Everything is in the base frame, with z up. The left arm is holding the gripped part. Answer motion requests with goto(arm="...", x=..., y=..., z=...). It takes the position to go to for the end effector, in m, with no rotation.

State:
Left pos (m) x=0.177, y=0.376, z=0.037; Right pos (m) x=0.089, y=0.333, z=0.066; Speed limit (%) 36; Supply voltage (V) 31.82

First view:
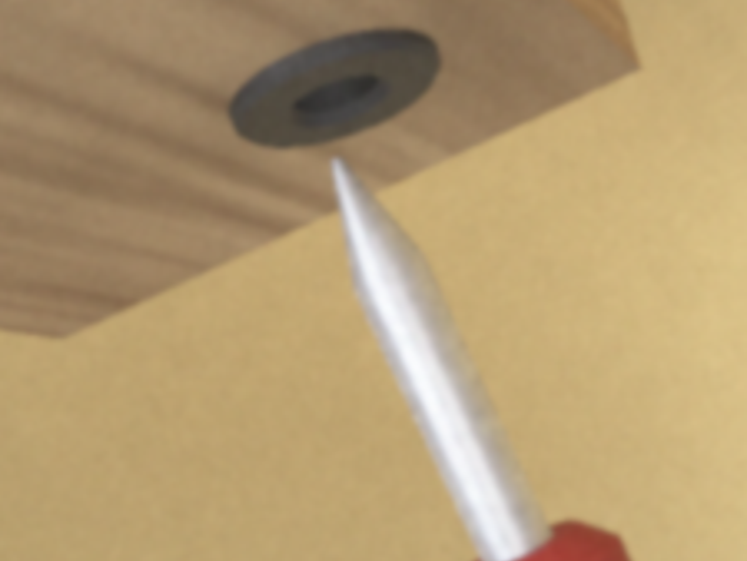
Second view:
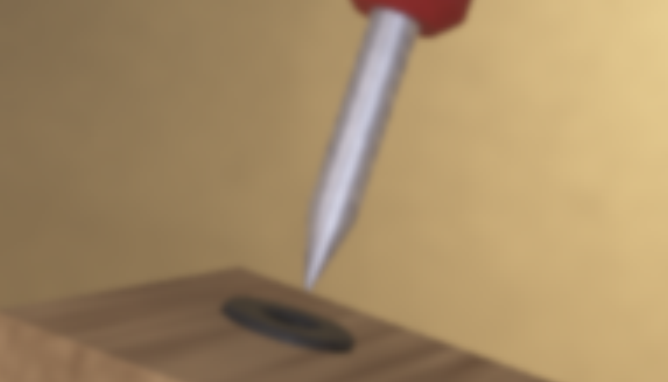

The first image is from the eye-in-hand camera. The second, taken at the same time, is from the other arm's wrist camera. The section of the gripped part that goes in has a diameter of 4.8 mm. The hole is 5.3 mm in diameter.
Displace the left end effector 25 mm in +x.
goto(arm="left", x=0.202, y=0.376, z=0.037)
